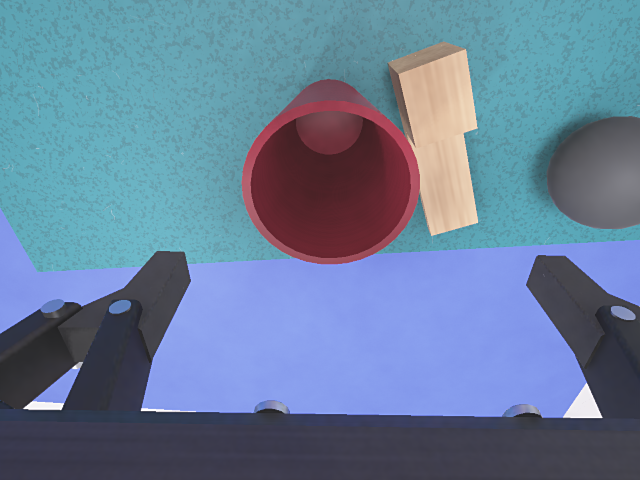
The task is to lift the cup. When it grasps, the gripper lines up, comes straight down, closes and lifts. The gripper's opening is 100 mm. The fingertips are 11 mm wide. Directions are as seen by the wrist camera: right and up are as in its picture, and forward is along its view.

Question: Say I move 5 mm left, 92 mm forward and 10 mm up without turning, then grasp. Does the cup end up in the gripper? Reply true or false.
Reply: false

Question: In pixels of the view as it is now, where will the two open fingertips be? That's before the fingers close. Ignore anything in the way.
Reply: [238, 237] and [426, 238]

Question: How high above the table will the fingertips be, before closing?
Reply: 73 mm

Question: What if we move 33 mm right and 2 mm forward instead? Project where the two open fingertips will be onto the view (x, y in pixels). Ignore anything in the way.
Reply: [302, 266] and [638, 270]

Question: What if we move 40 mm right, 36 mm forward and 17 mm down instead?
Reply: [322, 303] and [582, 306]
